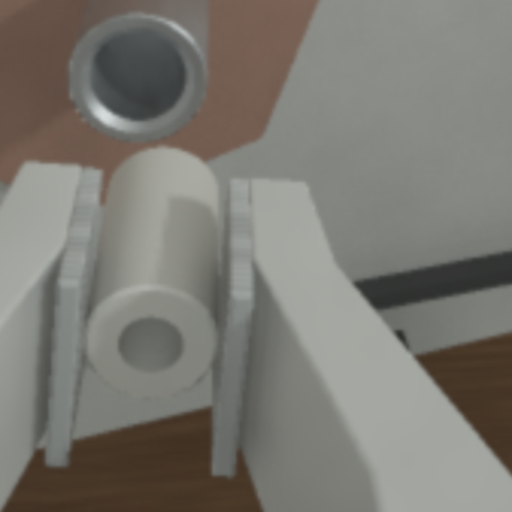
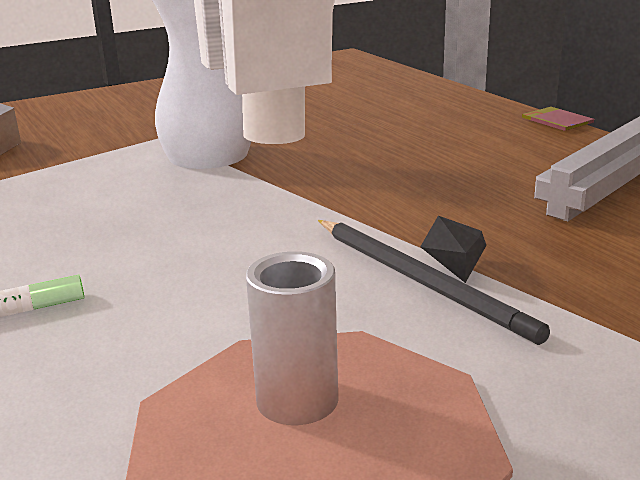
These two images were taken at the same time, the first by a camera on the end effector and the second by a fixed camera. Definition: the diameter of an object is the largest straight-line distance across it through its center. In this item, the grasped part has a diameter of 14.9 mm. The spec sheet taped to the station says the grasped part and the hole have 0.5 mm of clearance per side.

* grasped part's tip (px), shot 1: [163, 196]
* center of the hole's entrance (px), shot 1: [137, 80]
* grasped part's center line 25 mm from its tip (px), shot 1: [152, 328]
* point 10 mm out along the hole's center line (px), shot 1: [132, 109]
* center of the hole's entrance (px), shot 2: [290, 270]
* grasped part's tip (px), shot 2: [274, 134]
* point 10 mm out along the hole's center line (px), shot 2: [288, 235]
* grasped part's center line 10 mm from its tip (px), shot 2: [273, 94]
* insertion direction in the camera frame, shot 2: [0.03, 0.90, 0.44]
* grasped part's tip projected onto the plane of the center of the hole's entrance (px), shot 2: [281, 261]
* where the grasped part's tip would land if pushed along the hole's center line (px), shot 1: [173, 80]
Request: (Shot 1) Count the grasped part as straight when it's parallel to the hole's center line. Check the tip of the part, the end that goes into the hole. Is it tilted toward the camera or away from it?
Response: Toward the camera
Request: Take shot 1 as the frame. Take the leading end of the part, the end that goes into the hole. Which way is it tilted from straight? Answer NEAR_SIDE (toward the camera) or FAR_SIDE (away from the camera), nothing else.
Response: NEAR_SIDE
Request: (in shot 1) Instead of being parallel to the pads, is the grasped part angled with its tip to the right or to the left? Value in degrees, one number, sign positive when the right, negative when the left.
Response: 0
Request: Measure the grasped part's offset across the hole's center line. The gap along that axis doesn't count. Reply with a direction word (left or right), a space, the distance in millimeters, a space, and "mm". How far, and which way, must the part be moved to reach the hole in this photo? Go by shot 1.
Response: left 5.8 mm
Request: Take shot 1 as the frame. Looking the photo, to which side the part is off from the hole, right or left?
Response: Right
